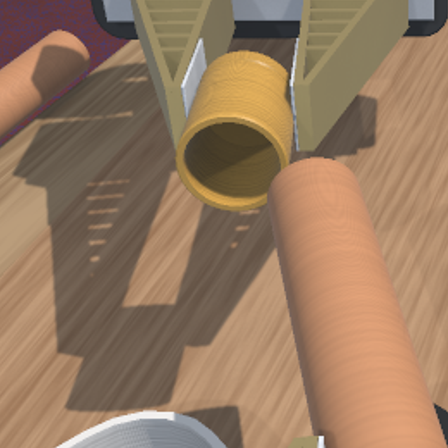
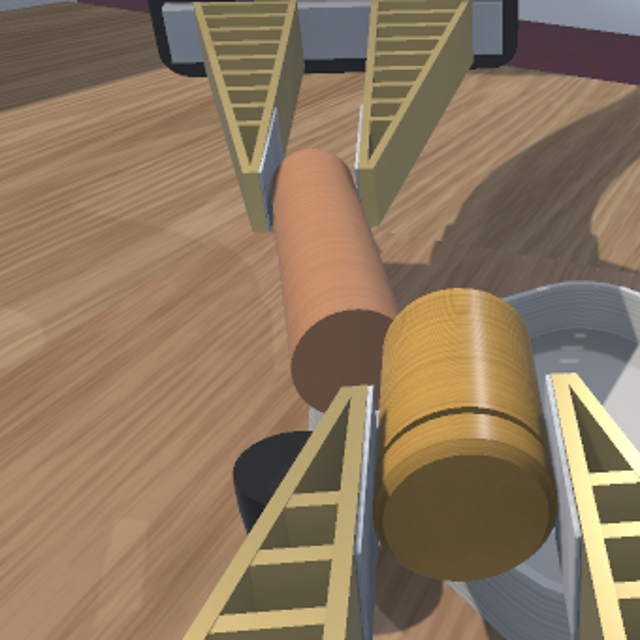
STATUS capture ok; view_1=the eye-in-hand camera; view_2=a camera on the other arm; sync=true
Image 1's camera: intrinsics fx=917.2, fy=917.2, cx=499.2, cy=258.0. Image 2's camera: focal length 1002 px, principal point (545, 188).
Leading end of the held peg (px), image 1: (314, 197)

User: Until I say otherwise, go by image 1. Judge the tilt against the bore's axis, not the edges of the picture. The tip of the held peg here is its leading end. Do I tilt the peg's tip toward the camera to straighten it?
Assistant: No.

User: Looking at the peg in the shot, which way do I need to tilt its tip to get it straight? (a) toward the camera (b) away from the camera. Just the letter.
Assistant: b
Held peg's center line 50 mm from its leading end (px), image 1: (354, 346)

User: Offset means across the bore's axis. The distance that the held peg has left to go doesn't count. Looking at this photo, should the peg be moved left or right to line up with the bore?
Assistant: It should be moved left.

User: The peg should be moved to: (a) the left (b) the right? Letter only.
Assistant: a
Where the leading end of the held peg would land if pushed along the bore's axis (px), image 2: (351, 384)
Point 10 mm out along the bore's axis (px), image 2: (456, 319)
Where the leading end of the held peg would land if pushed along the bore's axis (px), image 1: (315, 184)
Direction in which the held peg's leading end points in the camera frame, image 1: [-0.30, -0.61, 0.73]
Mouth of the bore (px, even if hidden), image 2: (457, 350)
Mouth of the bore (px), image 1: (232, 165)
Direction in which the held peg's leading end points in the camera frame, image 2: [0.28, 0.32, -0.90]
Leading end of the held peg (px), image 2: (353, 364)
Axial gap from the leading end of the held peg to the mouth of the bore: 5.9 mm

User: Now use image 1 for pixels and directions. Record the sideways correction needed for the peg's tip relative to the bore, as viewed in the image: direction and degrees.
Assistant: Right, 11.1°

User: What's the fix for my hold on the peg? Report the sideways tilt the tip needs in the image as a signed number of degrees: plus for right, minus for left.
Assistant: 11.1°

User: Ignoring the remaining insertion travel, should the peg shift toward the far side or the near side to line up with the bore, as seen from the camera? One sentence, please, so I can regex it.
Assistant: It should shift toward the near side.

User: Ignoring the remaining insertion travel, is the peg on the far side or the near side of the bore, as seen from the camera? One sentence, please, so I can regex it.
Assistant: It is on the far side.

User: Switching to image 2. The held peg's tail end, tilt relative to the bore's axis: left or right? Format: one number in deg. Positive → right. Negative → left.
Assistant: -9.7
